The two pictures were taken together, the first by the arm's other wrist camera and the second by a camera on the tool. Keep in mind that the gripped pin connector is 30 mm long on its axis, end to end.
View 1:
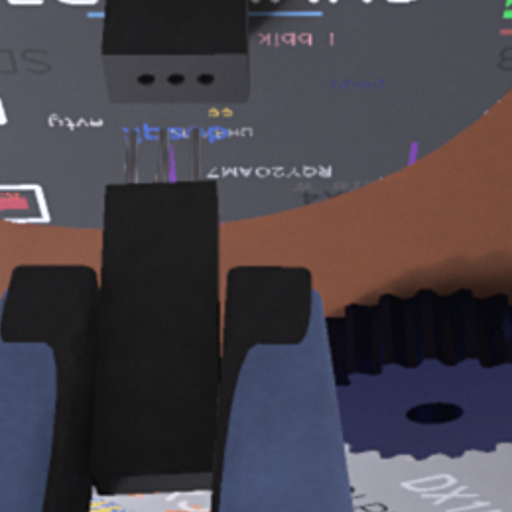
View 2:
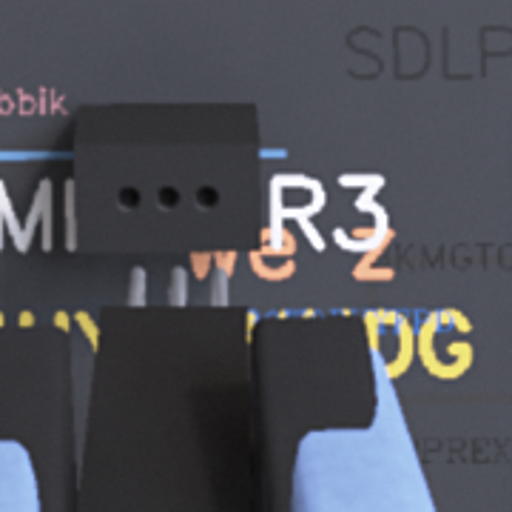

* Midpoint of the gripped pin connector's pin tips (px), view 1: [164, 132]
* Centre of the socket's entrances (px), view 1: [176, 79]
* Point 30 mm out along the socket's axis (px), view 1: [163, 411]
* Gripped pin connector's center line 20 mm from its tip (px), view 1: [159, 348]
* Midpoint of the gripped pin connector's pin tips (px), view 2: [178, 274]
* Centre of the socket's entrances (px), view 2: [167, 198]
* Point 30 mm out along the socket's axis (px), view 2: [163, 453]
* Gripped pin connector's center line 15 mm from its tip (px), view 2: [170, 426]
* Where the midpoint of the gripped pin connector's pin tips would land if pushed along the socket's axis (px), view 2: [178, 227]
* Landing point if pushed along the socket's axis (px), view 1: [167, 66]

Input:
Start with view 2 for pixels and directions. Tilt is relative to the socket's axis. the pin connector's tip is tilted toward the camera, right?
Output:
yes

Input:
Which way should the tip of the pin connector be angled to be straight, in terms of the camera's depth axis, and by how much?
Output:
Away from the camera, 4.9°

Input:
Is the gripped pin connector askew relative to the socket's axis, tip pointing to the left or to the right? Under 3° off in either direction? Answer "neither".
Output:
neither

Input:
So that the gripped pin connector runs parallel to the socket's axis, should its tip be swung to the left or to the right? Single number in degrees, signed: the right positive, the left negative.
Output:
-1.4

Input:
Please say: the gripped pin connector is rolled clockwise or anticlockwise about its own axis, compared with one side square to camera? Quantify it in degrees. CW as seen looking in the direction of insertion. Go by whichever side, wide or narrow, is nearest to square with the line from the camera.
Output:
Anticlockwise, 4.7°

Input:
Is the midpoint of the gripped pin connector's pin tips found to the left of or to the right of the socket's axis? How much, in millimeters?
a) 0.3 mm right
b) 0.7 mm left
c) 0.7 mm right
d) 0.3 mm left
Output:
c

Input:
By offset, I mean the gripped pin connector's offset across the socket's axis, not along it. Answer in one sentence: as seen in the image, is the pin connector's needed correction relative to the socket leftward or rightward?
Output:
Its needed correction is leftward.

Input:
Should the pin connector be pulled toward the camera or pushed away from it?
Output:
pulled

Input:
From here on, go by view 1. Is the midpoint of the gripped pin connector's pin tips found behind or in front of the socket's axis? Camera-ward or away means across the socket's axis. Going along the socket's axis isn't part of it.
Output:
In front

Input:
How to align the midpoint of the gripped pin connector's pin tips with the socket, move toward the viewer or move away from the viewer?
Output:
Away

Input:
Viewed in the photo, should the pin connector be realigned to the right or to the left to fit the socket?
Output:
Right

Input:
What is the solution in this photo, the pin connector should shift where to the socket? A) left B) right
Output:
B
